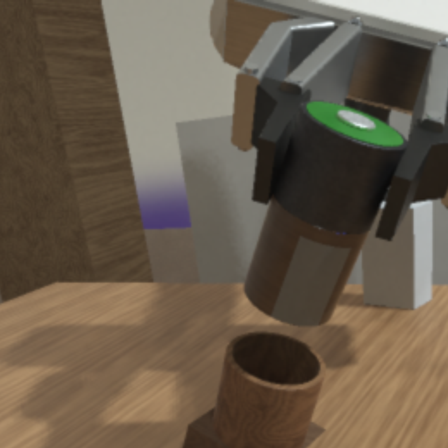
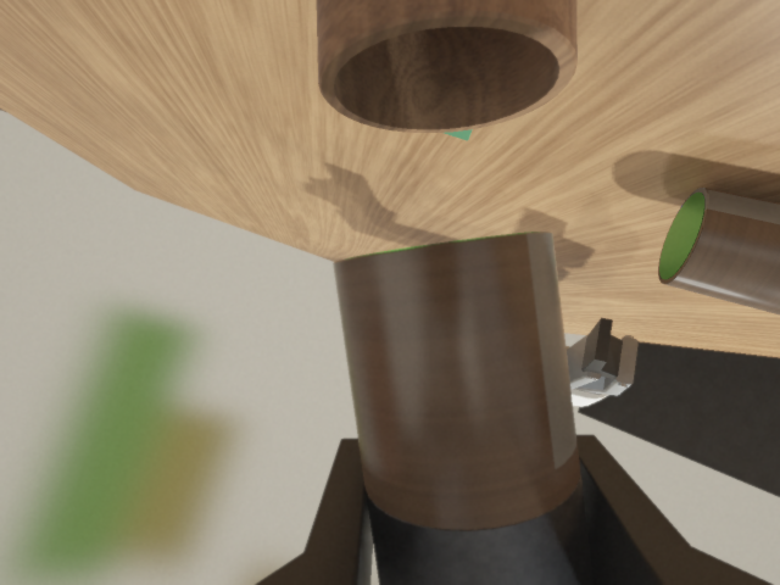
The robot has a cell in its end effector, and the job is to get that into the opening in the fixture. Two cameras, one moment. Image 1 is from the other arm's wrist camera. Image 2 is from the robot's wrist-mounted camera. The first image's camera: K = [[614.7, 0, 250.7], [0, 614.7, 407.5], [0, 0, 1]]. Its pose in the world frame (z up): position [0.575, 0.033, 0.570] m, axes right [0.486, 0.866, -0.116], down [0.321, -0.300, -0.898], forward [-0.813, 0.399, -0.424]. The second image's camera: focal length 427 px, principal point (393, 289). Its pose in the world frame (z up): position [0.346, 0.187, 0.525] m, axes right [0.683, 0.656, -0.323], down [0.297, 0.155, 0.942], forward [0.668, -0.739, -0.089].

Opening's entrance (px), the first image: (276, 358)
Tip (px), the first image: (288, 299)
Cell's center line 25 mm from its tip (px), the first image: (312, 235)
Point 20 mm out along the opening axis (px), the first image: (288, 311)
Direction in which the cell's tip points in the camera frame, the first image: [-0.28, 0.72, 0.64]
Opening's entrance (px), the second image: (443, 91)
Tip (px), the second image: (439, 246)
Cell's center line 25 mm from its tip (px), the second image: (459, 404)
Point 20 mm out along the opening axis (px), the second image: (445, 220)
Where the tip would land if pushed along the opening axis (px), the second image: (436, 89)
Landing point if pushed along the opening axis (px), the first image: (274, 356)
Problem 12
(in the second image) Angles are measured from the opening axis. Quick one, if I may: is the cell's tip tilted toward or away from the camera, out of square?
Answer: Toward
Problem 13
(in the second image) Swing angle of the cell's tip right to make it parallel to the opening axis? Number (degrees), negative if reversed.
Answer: 6
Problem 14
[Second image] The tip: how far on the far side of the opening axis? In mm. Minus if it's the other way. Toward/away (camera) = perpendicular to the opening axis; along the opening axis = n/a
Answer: -0.9
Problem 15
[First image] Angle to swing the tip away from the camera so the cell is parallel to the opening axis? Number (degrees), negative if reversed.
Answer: -3
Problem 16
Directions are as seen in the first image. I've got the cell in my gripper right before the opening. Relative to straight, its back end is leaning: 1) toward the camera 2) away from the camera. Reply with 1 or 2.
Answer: 1
